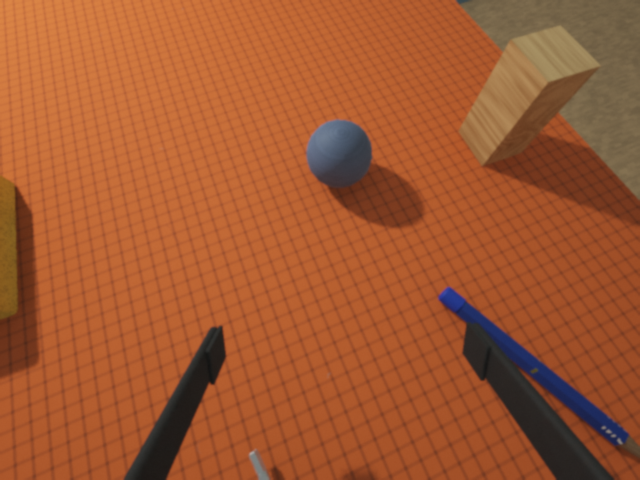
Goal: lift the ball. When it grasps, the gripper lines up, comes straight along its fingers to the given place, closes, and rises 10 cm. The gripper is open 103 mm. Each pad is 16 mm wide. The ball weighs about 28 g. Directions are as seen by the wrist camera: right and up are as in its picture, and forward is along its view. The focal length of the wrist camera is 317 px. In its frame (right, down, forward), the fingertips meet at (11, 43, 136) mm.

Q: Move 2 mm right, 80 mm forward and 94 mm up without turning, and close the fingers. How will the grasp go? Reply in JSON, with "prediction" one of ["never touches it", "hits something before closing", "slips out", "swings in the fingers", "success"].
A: {"prediction": "success"}

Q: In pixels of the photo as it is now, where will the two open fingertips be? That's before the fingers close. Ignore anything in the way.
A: (263, 166) and (413, 164)

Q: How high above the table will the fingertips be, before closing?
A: 20 mm

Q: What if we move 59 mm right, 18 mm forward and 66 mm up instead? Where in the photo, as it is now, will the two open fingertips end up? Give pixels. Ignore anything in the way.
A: (357, 194) and (568, 191)

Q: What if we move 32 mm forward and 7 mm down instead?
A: (242, 334) and (436, 331)

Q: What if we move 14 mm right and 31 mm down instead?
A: (256, 413) and (495, 410)
